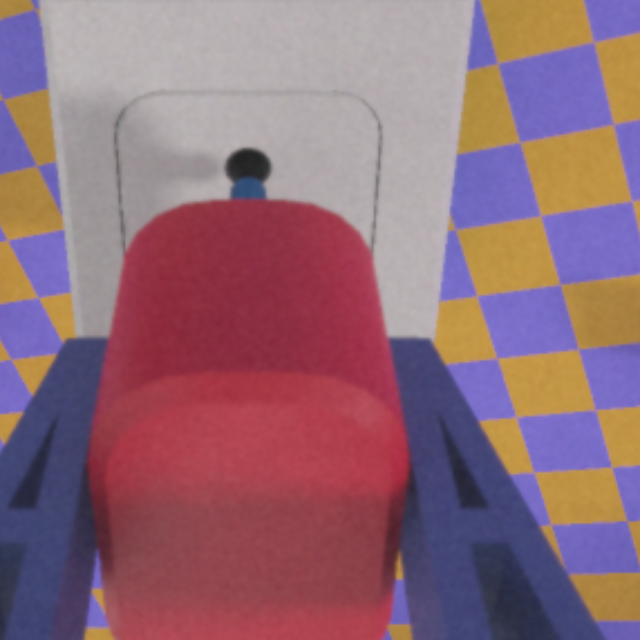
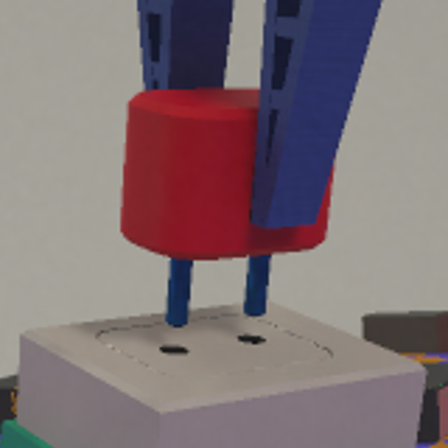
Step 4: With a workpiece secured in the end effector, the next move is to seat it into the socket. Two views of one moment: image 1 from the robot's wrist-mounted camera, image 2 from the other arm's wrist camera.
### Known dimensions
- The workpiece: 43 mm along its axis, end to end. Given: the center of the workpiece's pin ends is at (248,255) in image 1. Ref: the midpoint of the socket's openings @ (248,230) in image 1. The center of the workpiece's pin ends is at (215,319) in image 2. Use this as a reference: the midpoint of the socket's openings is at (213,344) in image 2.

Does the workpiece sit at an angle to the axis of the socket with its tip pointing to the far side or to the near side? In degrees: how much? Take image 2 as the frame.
far side, 0.1°
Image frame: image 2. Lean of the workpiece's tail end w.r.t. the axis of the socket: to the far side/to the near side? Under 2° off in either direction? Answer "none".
none
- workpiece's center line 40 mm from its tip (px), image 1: (248,531)
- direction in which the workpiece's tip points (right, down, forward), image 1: [0.00, -0.48, 0.88]
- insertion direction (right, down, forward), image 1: [0.00, -0.48, 0.88]
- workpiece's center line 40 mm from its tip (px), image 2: (234,113)
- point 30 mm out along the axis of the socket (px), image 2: (227,194)
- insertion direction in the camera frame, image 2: [-0.06, 0.93, 0.36]
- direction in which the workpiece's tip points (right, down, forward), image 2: [-0.05, 0.93, 0.36]
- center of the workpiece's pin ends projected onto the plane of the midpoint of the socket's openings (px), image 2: (213,344)
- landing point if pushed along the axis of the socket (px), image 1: (248,230)
